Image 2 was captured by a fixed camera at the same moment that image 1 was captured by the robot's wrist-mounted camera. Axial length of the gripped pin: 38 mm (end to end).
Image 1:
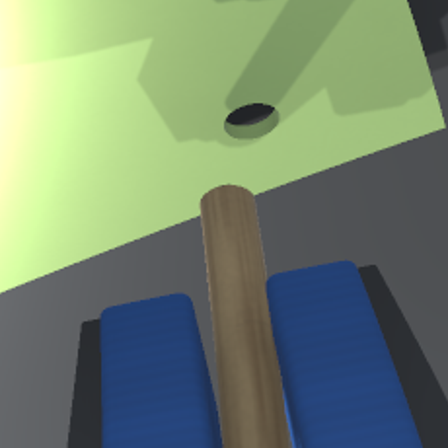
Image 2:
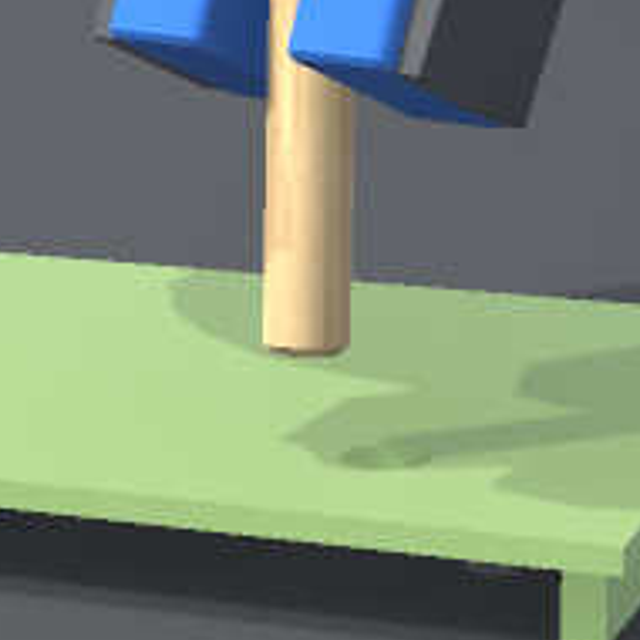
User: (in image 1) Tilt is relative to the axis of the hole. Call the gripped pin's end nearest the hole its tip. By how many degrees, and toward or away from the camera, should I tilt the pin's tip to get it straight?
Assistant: 8 degrees, toward the camera.
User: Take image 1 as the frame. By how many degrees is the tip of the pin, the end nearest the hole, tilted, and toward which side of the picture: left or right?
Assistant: 4° to the right
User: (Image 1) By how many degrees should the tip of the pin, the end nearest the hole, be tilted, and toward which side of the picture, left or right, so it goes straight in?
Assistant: 4° to the left
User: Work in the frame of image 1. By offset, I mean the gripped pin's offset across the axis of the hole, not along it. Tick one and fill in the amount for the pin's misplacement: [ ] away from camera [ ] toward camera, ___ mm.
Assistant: Away from camera, 2.7 mm
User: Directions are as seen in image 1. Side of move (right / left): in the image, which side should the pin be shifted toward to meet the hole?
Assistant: Right
